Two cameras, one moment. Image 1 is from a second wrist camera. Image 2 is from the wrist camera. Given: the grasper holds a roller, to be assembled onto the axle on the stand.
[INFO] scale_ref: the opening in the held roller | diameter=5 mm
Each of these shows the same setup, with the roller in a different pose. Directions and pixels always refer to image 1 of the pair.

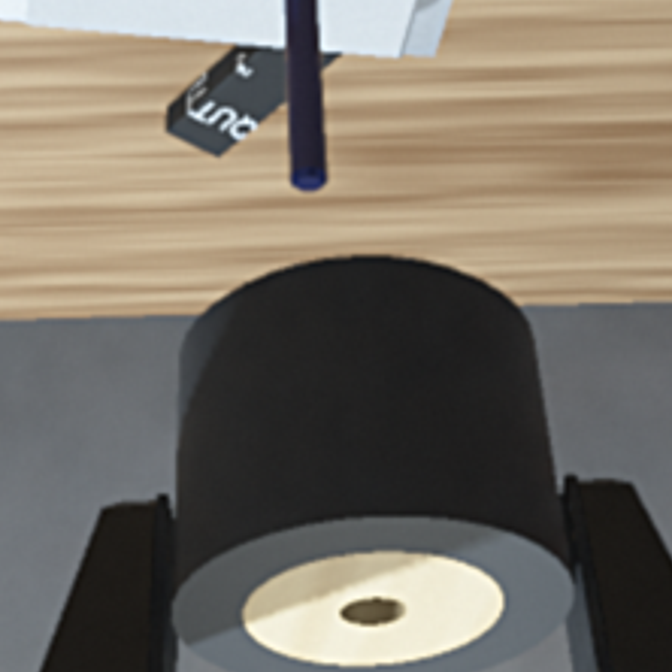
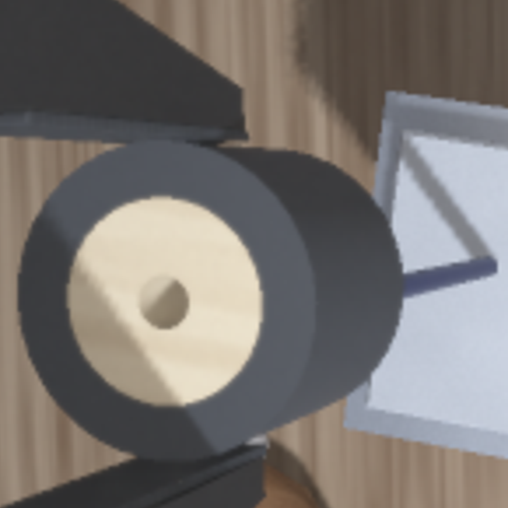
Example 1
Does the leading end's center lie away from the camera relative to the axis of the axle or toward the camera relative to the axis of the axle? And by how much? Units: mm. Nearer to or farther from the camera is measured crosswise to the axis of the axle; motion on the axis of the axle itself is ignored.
toward, 1 mm

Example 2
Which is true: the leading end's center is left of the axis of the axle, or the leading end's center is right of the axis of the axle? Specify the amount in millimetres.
right, 3 mm

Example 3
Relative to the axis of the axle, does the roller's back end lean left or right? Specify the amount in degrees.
0.0°
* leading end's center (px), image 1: (356, 354)
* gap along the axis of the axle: 19 mm

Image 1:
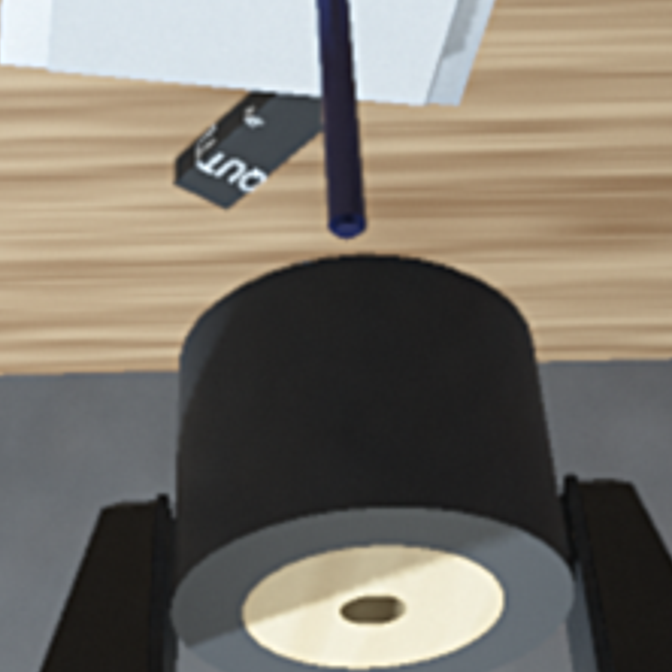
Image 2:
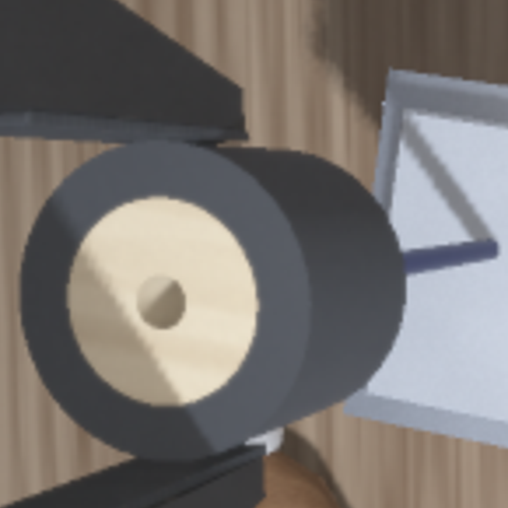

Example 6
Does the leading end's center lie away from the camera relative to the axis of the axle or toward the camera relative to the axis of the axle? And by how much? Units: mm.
0 mm

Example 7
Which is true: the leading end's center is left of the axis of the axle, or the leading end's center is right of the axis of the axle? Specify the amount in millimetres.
0 mm

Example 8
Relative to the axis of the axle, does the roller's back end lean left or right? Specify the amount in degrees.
right, 0.1°
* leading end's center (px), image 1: (356, 357)
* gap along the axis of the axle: 13 mm
